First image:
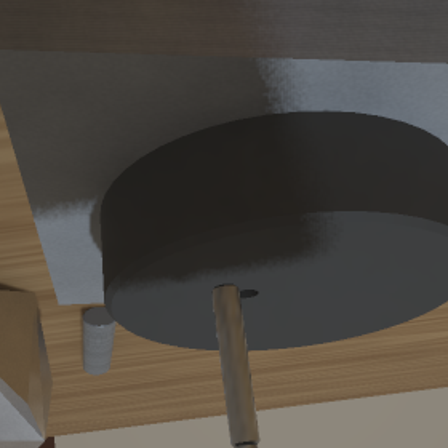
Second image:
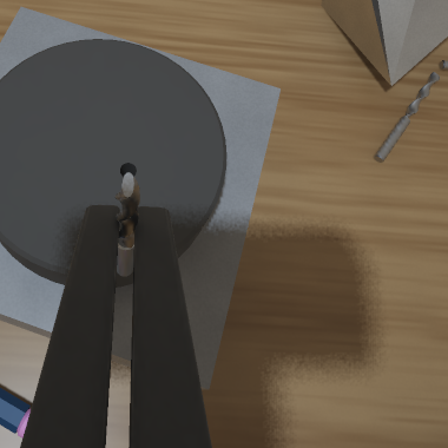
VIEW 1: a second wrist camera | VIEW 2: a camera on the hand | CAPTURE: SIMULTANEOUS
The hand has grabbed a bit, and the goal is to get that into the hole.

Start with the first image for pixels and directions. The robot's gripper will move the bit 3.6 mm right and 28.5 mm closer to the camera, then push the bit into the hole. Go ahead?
No. That move goes the wrong way. Move the bit 3.6 mm right and 28.5 mm farther from the camera. Then guide it straight in.
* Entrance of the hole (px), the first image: (246, 293)
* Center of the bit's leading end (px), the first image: (224, 287)
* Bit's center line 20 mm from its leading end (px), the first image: (242, 417)
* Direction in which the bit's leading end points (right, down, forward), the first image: [-0.15, -0.96, 0.24]
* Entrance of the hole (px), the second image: (128, 170)
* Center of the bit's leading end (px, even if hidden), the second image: (124, 268)
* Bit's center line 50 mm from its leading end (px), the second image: (127, 193)
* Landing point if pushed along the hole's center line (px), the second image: (123, 275)
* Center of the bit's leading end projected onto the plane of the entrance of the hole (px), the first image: (219, 233)

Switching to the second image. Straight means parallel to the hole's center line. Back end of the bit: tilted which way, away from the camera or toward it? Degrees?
Away from the camera, 2°

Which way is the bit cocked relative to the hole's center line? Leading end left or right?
Right

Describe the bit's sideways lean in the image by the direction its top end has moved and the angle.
Left, 2°

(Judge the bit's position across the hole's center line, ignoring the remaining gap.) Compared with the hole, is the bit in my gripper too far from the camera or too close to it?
It's too close to the camera.

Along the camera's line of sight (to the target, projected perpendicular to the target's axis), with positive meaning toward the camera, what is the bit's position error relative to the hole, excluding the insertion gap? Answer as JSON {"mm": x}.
{"mm": 28.6}
